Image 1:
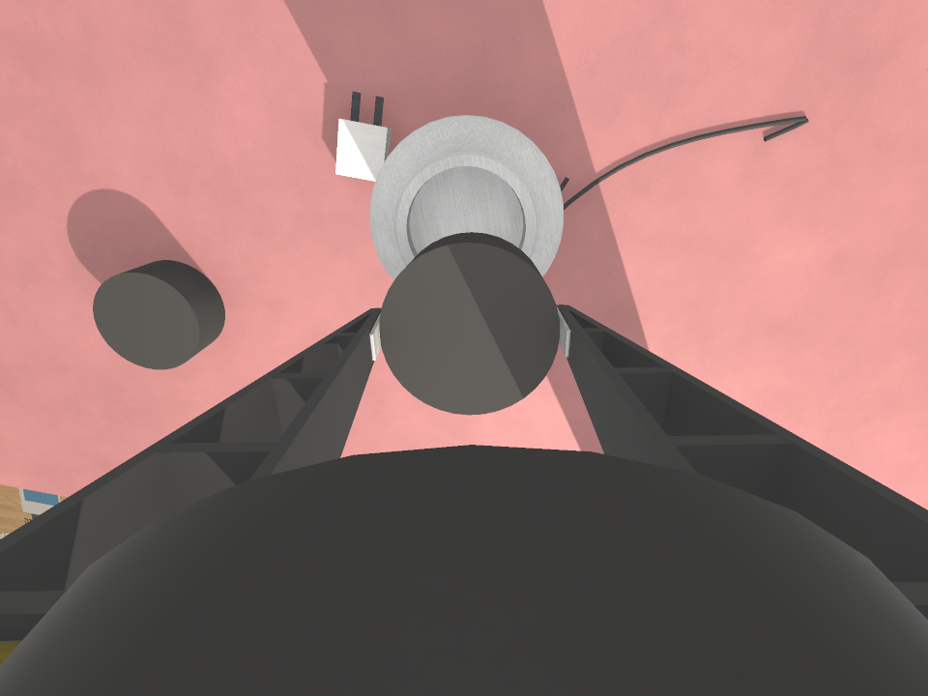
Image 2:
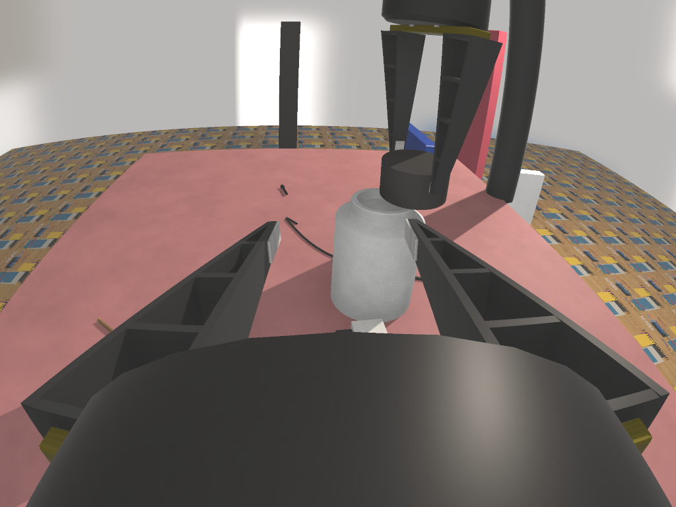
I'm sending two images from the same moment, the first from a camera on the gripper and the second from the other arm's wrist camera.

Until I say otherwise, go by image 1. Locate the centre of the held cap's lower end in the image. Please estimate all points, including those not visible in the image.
(471, 309)

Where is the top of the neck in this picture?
(466, 230)

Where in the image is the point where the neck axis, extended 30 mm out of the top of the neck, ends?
(465, 245)

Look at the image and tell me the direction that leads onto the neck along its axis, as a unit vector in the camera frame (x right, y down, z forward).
[0.01, -0.39, 0.92]

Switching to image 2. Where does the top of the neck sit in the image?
(383, 199)

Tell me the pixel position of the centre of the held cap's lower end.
(412, 194)

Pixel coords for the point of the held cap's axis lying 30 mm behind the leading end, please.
(416, 162)

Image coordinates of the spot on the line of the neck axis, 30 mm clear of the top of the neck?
(387, 166)

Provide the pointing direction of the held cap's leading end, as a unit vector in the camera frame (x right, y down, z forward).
[-0.01, 0.82, 0.58]

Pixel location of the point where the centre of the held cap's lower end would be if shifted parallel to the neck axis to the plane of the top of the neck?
(412, 196)

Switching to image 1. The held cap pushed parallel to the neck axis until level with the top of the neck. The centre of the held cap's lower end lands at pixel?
(471, 308)

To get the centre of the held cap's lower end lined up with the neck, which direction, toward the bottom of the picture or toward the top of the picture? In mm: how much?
Up, 30.1 mm

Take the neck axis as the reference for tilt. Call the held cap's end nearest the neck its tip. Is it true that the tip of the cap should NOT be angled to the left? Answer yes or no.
no

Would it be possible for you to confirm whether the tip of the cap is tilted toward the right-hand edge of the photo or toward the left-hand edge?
It is tilted toward the right-hand edge.

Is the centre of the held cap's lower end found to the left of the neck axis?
No

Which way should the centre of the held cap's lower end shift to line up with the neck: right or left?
Left

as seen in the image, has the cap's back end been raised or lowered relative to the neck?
it's been raised.

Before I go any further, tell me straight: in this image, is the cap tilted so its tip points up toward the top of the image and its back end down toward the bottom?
No

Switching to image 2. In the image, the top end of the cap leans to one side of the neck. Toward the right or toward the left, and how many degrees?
Toward the left, 1.9°

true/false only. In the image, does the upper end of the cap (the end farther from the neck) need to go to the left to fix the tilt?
false
